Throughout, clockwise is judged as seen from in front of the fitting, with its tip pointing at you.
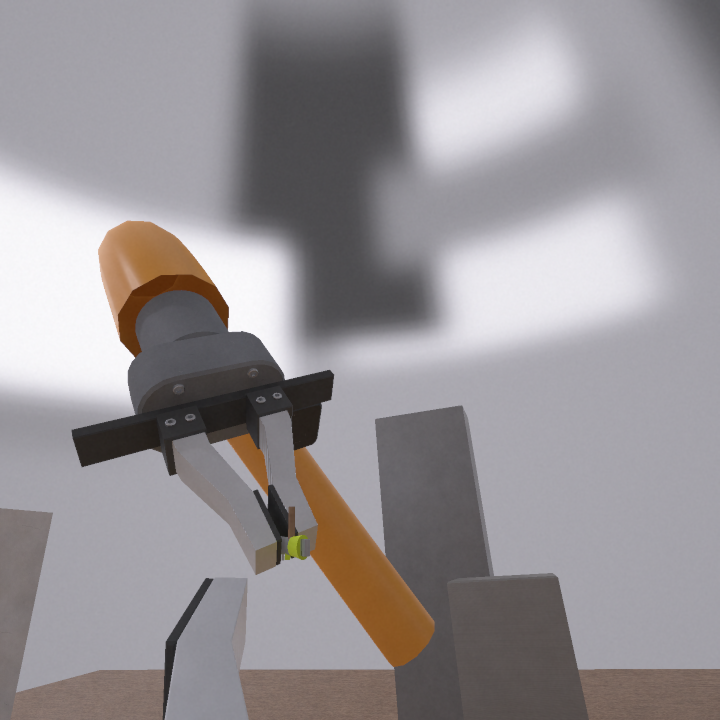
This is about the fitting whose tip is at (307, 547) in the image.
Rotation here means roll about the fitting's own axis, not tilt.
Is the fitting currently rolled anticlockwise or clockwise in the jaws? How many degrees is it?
19° clockwise

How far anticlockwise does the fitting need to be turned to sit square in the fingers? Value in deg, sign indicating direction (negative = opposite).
19
